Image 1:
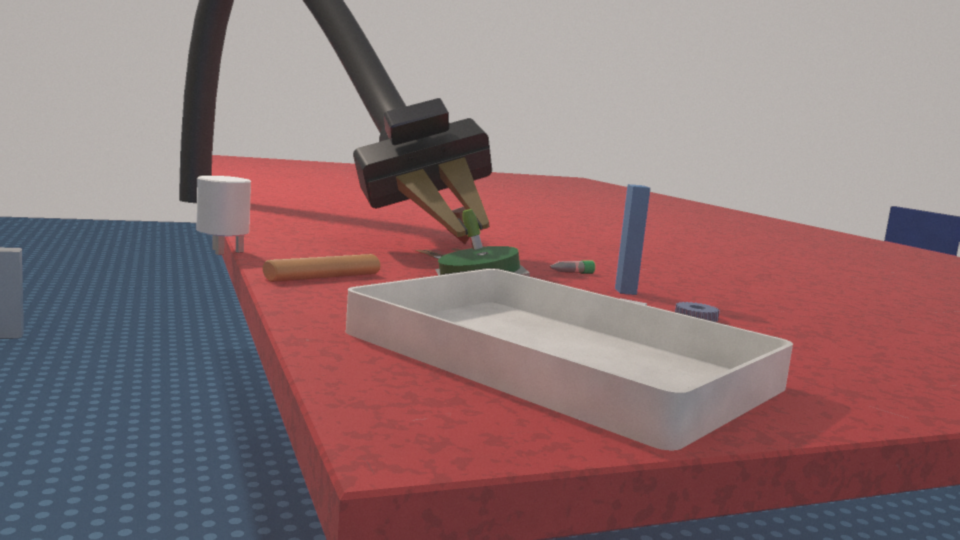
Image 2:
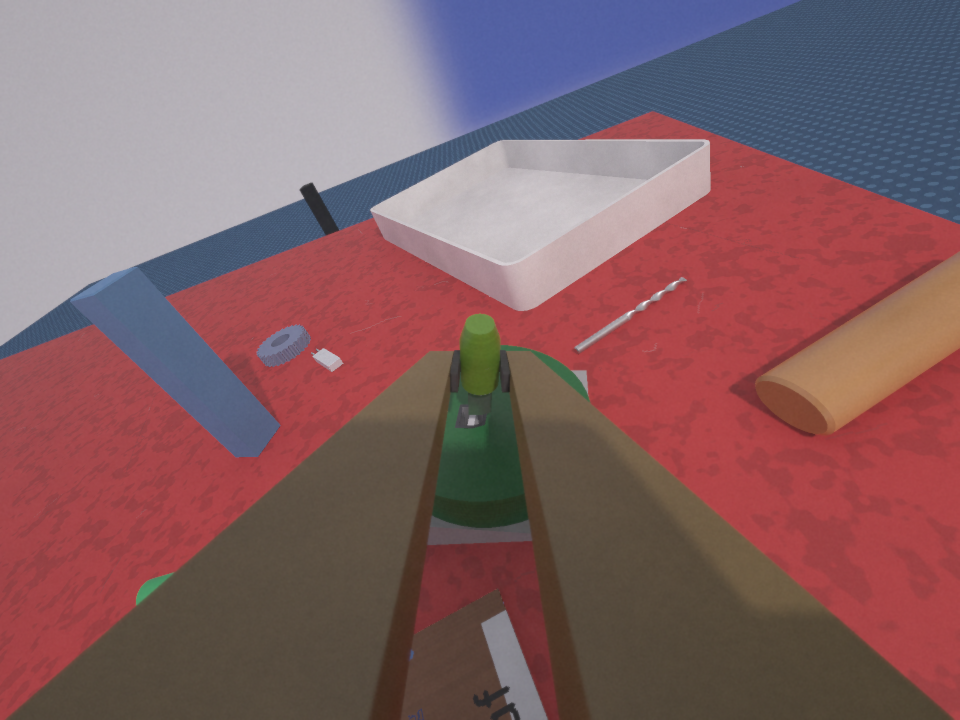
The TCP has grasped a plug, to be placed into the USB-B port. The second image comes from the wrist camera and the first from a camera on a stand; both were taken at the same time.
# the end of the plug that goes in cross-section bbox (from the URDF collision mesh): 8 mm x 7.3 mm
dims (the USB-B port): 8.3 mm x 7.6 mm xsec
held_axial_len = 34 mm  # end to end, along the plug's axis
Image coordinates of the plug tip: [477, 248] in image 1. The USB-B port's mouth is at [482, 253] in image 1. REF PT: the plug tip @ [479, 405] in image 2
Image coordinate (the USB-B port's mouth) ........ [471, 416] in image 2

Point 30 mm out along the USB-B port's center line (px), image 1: [477, 219]
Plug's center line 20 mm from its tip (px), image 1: [471, 226]
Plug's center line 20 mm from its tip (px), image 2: [479, 361]
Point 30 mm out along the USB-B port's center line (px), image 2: [458, 346]
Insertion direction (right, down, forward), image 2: [0.12, 0.76, 0.64]
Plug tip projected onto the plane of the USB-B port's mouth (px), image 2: [481, 416]
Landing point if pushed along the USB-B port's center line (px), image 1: [478, 254]
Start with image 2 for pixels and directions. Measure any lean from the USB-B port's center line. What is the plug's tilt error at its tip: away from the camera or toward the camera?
The tip is off by 5° away from the camera.
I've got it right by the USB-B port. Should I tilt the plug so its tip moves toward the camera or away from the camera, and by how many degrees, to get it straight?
Tip toward the camera, 5°
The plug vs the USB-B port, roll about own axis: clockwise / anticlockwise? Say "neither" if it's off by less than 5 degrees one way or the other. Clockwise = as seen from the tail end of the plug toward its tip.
Anticlockwise
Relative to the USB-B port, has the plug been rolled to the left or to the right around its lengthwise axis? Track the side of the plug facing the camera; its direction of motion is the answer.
Right
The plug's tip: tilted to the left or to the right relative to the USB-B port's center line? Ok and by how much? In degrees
6 degrees left
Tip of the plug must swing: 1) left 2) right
2
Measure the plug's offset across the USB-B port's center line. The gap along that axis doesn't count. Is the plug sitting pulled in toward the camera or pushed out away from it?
Pulled in toward the camera, 1 mm.
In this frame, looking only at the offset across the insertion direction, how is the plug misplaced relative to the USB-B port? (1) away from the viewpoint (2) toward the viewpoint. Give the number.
2
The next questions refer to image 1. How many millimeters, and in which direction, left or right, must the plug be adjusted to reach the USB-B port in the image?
3 mm, right
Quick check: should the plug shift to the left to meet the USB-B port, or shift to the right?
It should shift to the right.
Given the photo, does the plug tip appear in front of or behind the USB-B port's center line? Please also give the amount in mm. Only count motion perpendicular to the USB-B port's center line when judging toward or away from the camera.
0 mm
